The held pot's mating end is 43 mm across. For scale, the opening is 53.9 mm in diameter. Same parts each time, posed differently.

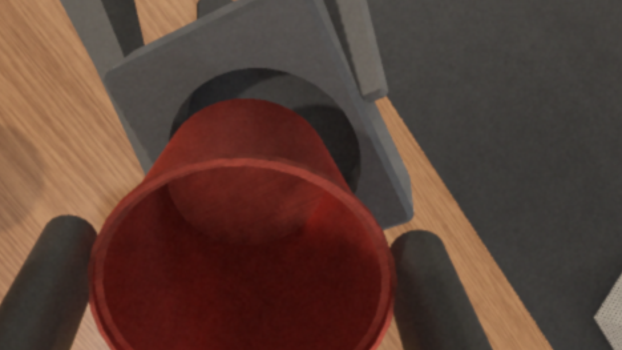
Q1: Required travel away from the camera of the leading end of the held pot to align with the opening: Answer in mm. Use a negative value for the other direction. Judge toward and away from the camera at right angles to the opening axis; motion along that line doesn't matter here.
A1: 0.8
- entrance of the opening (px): (262, 160)

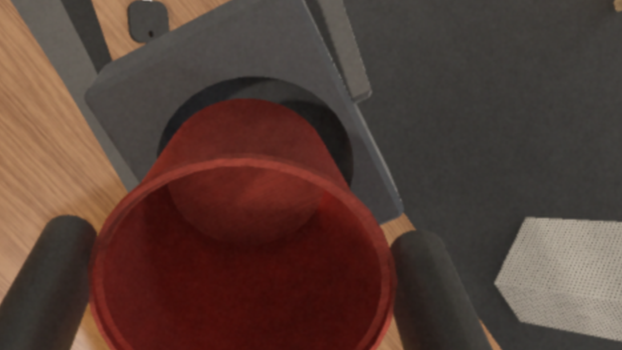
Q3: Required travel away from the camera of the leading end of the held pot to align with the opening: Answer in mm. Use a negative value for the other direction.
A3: 2.8
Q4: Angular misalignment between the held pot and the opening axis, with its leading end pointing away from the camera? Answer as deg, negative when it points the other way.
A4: 0.0
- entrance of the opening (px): (254, 169)

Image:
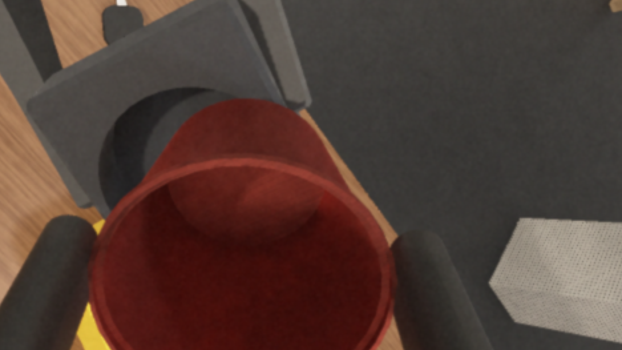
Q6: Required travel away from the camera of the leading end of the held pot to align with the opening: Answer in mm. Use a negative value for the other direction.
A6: 8.5
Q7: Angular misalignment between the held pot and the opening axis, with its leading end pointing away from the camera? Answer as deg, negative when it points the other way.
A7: 0.0
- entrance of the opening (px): (194, 177)

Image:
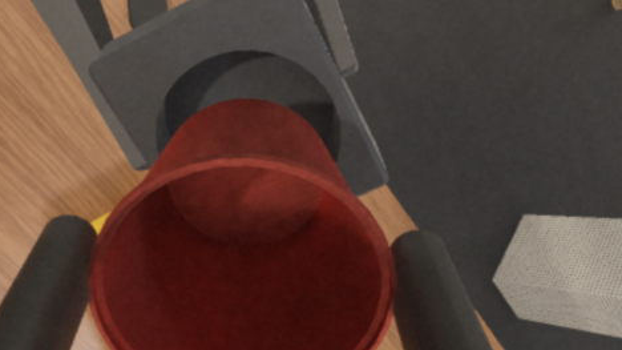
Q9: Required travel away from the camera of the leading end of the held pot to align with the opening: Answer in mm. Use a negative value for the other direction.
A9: 0.0
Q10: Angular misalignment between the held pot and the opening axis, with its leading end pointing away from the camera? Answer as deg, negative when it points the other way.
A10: 0.0
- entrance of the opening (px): (248, 139)

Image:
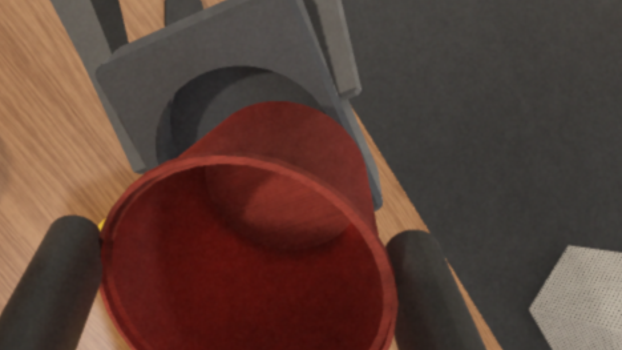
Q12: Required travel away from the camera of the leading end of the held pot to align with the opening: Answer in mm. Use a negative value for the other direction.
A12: 6.4
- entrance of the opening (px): (244, 152)

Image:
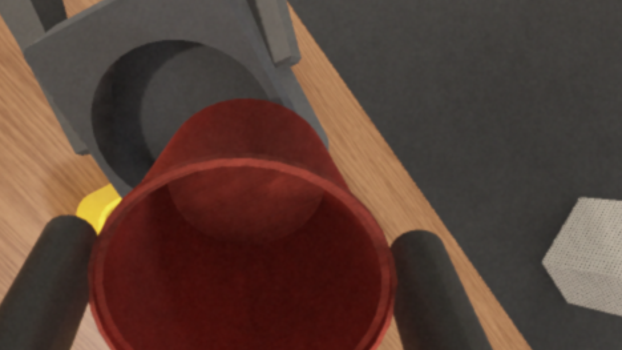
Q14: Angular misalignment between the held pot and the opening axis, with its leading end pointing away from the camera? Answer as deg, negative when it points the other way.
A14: 4.6
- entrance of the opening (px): (182, 129)

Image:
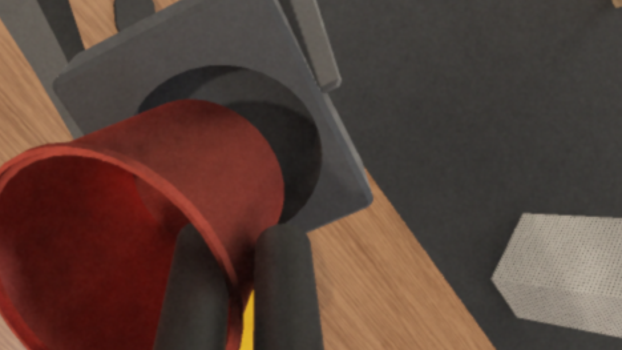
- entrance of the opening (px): (223, 158)
